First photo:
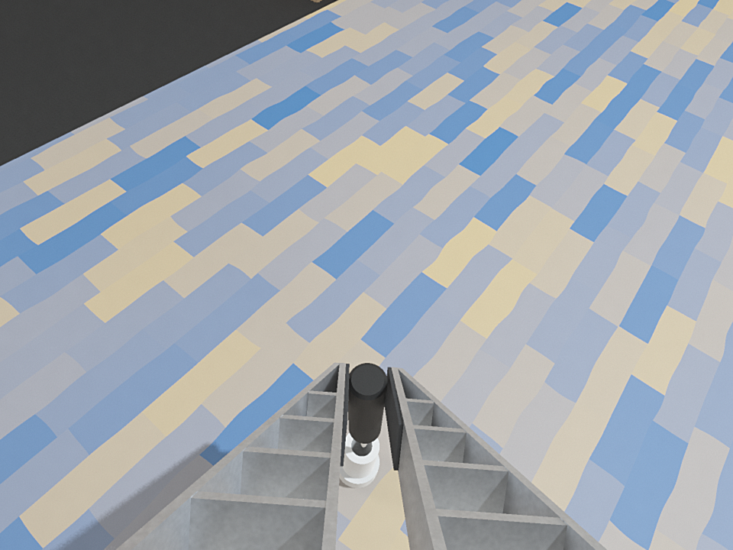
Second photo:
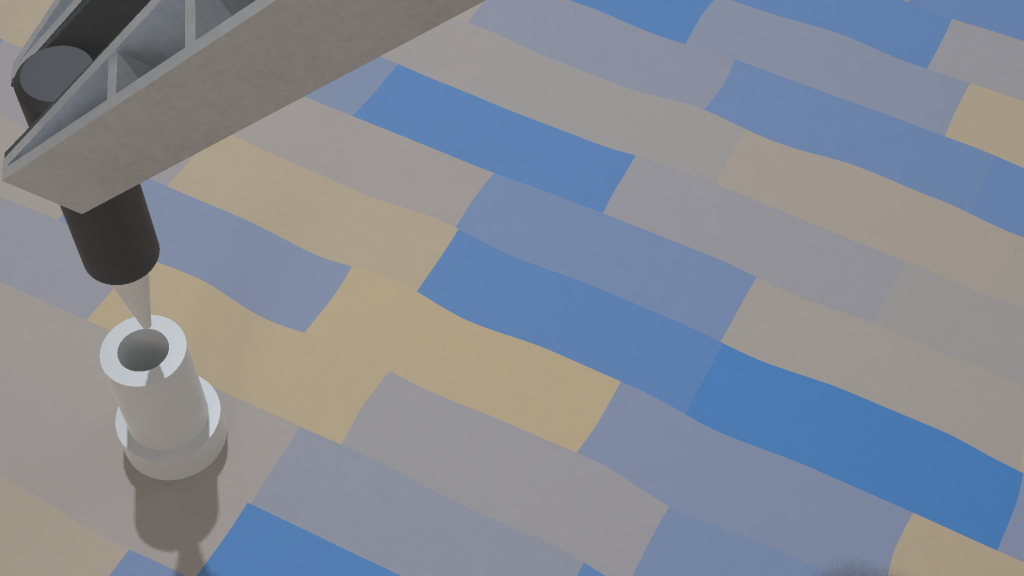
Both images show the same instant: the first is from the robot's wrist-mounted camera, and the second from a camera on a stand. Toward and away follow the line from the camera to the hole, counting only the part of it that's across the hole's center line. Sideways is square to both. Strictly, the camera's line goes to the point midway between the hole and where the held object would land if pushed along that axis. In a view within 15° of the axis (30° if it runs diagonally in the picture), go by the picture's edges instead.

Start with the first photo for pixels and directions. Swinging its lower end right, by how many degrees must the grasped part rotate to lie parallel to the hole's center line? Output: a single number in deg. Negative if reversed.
-3
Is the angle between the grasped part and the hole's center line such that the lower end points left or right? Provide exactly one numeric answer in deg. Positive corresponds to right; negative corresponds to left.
3
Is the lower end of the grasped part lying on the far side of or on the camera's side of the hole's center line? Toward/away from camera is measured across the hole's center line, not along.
camera's side
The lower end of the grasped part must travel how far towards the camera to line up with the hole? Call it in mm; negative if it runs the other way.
-1.7
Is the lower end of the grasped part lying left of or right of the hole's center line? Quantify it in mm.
0.7 mm right
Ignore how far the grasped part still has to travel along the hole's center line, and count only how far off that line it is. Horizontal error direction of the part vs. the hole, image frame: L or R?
R
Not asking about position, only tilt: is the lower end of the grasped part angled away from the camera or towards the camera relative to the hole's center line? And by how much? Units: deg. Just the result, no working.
2° away
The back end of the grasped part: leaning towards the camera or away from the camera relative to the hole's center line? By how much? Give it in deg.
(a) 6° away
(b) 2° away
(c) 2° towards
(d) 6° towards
c
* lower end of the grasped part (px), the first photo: [363, 445]
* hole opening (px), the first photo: [361, 445]
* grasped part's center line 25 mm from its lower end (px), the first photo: [365, 422]
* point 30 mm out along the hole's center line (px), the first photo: [368, 416]
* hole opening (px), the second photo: [143, 350]
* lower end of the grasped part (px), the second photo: [146, 325]
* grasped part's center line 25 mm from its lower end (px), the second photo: [113, 232]
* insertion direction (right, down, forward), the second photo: [0.01, 0.59, 0.81]
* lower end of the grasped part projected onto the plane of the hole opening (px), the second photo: [154, 346]
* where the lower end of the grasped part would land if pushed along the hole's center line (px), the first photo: [362, 450]
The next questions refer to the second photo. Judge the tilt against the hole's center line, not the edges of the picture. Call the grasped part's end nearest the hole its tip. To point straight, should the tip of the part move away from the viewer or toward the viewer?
toward
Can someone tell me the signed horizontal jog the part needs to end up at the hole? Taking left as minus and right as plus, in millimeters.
-1.8 mm
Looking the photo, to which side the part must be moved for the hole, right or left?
Left
